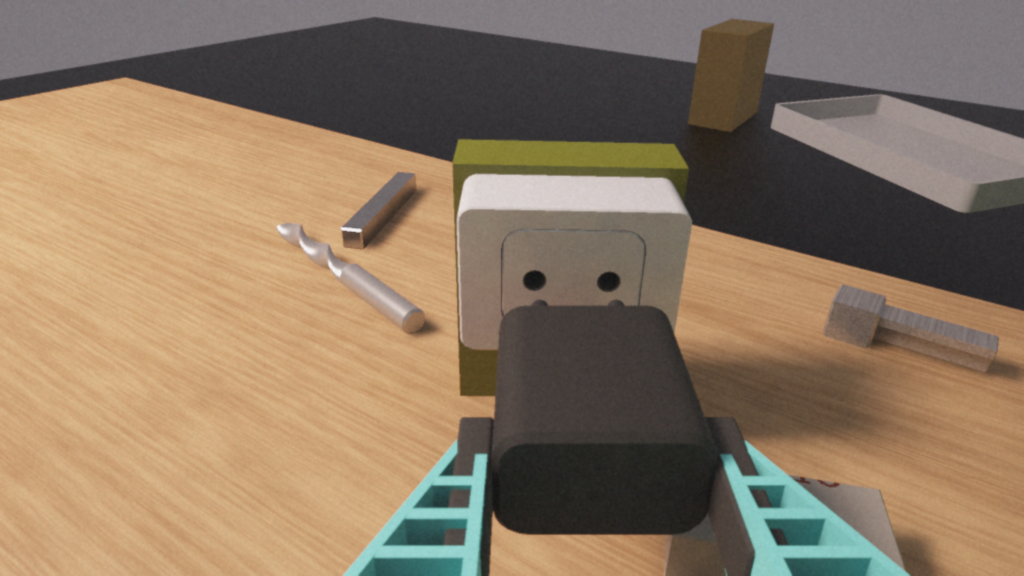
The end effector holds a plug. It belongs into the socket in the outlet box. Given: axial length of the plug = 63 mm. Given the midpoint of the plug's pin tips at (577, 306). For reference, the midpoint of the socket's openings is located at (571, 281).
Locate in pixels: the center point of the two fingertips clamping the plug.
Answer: (595, 442)

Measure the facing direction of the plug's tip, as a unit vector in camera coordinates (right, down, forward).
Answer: [0.00, -0.48, 0.88]

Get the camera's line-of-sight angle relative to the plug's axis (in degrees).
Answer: 30 deg

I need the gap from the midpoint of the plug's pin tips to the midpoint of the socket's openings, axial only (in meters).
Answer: 0.006 m

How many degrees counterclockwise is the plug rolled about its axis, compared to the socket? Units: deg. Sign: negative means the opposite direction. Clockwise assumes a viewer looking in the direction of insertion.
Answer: 1

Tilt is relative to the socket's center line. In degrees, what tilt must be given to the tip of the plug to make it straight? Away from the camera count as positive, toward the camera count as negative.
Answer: -2°

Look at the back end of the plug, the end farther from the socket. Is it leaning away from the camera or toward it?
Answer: Toward it

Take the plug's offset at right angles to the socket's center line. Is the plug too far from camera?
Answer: Yes

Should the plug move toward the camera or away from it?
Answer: toward

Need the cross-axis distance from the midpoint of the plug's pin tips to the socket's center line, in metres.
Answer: 0.004 m
